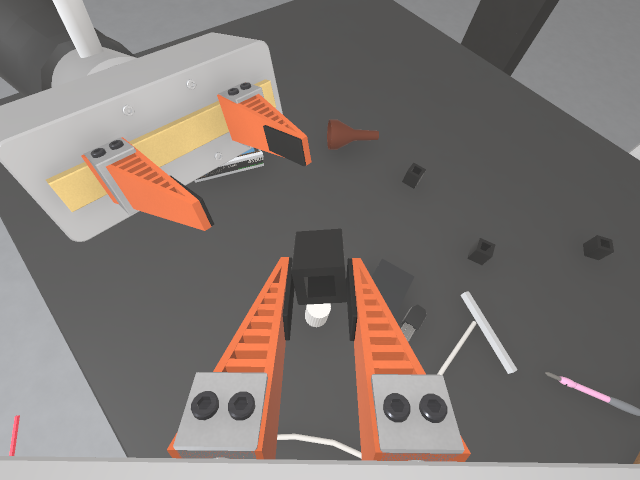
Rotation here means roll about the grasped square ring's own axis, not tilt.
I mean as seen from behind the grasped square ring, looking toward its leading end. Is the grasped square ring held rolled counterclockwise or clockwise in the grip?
counterclockwise
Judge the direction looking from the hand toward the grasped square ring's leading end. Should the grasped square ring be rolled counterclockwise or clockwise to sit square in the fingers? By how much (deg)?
6 degrees clockwise
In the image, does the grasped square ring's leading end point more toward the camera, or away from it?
away
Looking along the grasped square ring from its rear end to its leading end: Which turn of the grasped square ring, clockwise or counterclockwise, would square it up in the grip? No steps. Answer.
clockwise
